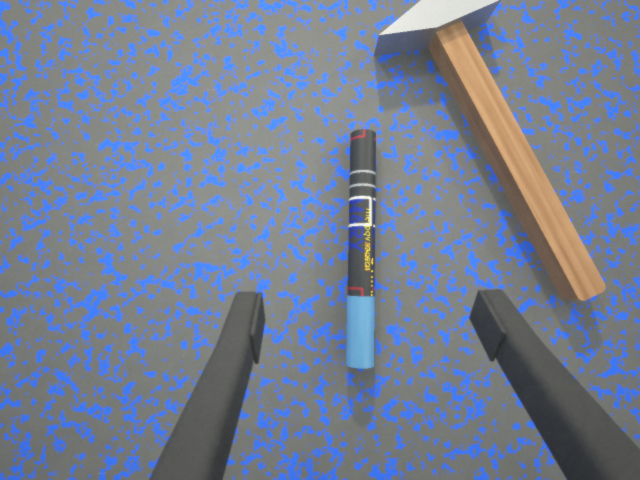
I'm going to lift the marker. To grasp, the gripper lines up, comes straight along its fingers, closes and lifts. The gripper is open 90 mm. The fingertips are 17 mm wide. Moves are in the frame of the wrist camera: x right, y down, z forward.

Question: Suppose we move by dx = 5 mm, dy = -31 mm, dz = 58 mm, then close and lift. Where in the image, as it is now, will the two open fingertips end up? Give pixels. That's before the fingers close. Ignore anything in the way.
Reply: (287, 234) and (438, 233)

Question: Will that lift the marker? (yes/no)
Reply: yes
